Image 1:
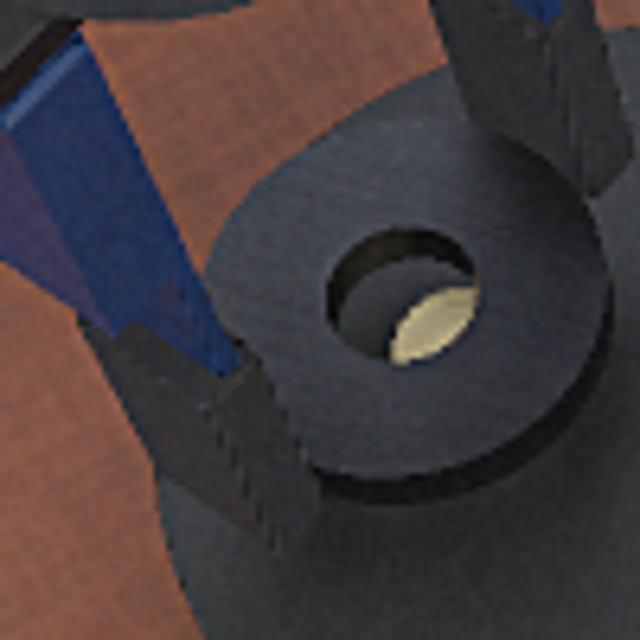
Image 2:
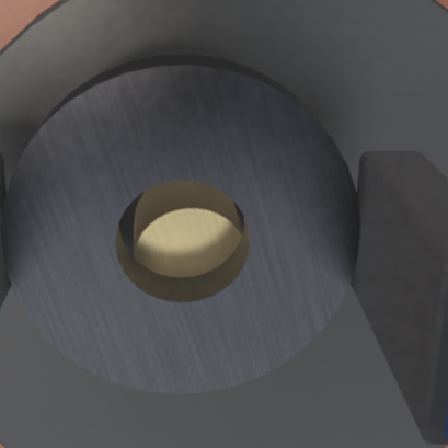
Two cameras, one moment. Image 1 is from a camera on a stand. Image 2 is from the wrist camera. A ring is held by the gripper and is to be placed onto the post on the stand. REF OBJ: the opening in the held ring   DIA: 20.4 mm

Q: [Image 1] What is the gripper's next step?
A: Shift the ring 5.8 mm right and 5.4 mm toward the camera. Then slide it straight on.
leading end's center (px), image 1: [412, 324]
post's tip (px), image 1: [465, 348]
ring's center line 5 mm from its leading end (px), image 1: [406, 306]
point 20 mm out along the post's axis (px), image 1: [443, 272]
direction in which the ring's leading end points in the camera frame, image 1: [0.03, 0.51, 0.86]
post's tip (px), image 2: [190, 262]
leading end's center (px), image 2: [181, 221]
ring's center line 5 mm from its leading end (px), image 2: [182, 233]
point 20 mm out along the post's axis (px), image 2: [198, 323]
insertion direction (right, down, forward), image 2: [-0.06, -0.35, 0.93]
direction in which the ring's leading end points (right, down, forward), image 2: [-0.04, -0.36, 0.93]
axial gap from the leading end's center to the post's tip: 0.8 mm
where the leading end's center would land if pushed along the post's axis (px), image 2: [181, 219]
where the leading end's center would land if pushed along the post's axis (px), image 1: [413, 327]
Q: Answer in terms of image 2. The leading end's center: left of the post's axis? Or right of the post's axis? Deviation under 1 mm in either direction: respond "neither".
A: neither
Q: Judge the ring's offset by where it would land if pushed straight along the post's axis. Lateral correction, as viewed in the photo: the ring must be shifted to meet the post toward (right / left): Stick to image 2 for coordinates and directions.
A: Right
